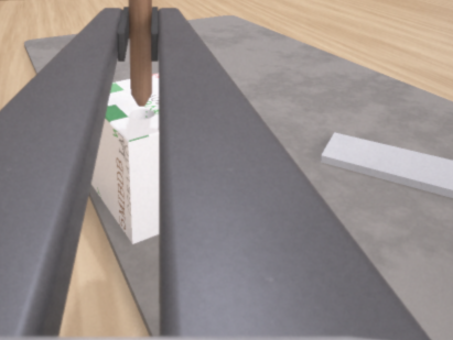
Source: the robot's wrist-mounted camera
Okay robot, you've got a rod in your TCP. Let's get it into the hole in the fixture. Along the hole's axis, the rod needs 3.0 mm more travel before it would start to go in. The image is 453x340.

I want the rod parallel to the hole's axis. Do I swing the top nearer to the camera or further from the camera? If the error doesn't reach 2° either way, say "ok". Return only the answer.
further

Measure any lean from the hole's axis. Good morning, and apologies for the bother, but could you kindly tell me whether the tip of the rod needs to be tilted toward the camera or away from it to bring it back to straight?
Toward

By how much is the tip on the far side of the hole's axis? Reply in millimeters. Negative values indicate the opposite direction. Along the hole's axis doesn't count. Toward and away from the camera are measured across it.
0.2

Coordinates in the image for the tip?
(141, 104)

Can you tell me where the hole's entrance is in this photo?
(141, 113)

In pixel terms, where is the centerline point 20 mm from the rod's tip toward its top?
(140, 50)

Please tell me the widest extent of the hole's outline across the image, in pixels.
26 px

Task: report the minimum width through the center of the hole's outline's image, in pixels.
11 px

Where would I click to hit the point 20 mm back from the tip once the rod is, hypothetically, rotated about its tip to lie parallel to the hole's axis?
(139, 49)

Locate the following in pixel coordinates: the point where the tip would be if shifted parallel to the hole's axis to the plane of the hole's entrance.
(141, 112)

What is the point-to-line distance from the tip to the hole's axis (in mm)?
0.2 mm
